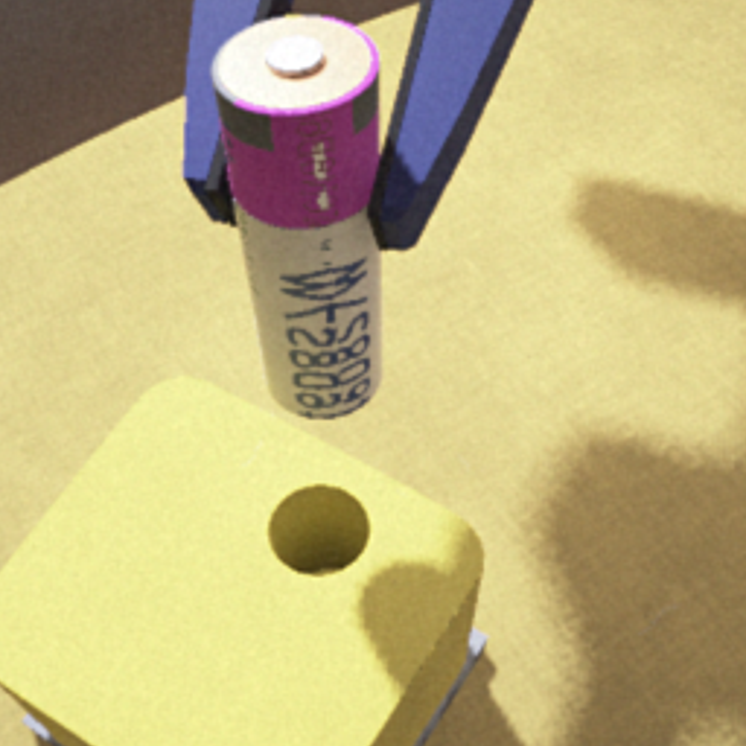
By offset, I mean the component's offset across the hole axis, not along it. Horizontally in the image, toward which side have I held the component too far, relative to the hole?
The right.
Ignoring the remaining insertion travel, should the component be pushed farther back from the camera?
No.
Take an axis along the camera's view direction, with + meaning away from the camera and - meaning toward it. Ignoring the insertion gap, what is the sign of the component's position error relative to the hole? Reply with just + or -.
+
